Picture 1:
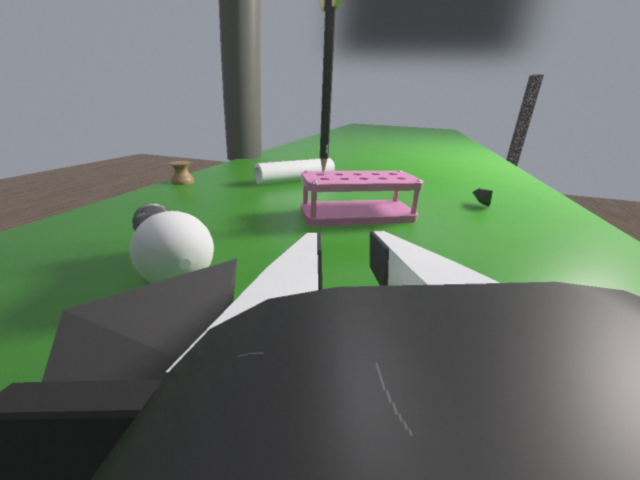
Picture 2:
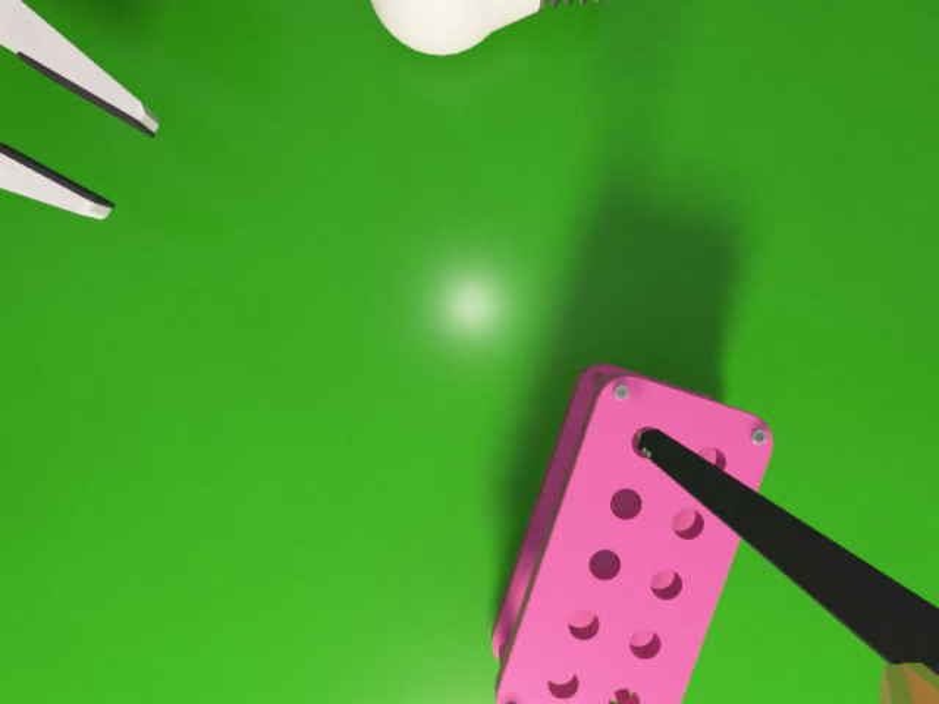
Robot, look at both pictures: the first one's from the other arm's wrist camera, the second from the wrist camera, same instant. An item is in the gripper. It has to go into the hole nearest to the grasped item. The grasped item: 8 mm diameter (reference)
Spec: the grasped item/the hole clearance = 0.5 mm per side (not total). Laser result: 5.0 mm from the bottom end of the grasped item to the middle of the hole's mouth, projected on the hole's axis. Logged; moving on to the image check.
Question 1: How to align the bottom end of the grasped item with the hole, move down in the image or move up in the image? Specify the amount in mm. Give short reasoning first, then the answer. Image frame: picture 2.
Leading end at (638, 433), hole at (647, 442)
Gap along the axis ≈ 5.0 mm
Pushed straight in, it lands at (634, 429)
Its miss has a component of 12.9 px up in the image
Scale that way ≈ 3.55 px/mm
Offset = 12.9 / 3.55 = 3.6 mm
=> Down, 3.6 mm

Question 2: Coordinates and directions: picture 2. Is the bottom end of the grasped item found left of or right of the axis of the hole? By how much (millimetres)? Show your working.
Leading end at (638, 433), hole at (647, 442)
Gap along the axis ≈ 5.0 mm
Pushed straight in, it lands at (634, 429)
Its miss has a component of 13.8 px left
Scale that way ≈ 3.6 px/mm
Offset = 13.8 / 3.6 = 3.8 mm
=> Left, 3.8 mm

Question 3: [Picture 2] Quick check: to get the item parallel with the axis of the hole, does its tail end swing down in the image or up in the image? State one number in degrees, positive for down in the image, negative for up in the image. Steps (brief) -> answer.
Leading end at (638, 433)
50 mm back along its center line: (703, 481)
If it were straight, that would be at (705, 484)
The difference has a component of 3.1 px up in the image
At about 5.11 px/mm, that's 3.1 / 5.11 = 0.6 mm
Its tail end leans asin(0.6 / 50) = 1° that way, so its leading end points down in the image
=> 1
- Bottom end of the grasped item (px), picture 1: (323, 174)
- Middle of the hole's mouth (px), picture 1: (324, 179)
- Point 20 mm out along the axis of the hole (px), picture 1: (325, 156)
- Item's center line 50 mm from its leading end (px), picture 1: (325, 112)
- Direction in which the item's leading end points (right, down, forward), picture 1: [-0.03, 0.91, 0.42]
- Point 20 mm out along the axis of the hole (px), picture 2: (669, 459)
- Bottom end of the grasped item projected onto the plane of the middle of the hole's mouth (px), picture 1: (323, 180)

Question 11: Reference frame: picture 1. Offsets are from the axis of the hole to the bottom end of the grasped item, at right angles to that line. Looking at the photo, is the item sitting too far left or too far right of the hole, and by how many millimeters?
Too far left, 1.1 mm
